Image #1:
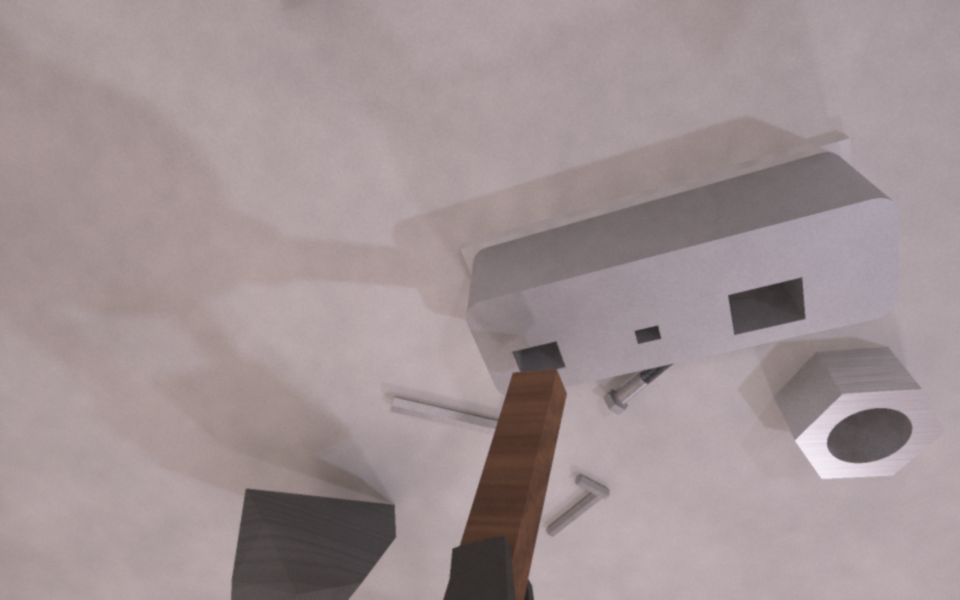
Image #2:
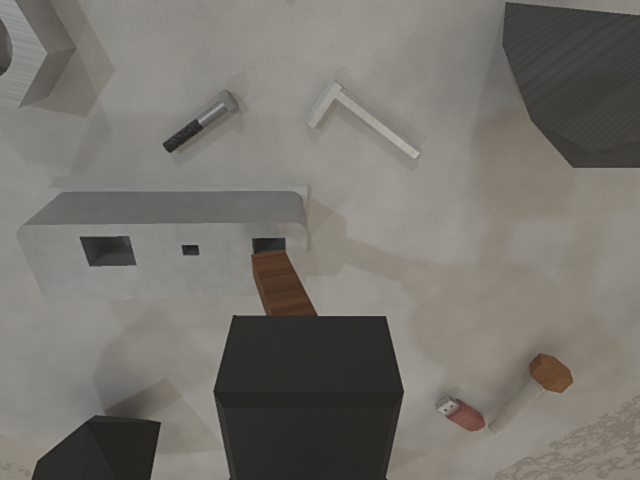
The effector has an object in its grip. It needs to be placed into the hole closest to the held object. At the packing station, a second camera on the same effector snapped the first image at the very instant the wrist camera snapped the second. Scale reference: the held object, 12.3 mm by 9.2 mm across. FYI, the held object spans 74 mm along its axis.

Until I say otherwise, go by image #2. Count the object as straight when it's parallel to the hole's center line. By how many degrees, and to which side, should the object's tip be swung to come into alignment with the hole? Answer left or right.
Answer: 13 degrees, right
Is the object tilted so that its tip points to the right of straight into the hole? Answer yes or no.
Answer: no
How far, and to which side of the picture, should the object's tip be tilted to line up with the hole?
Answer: 13° to the right
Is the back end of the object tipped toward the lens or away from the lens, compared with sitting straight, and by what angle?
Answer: Toward the lens, 4°
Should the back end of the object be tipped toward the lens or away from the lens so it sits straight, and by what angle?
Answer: Away from the lens, 4°
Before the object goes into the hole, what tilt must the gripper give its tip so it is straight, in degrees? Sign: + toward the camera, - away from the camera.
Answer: +4°
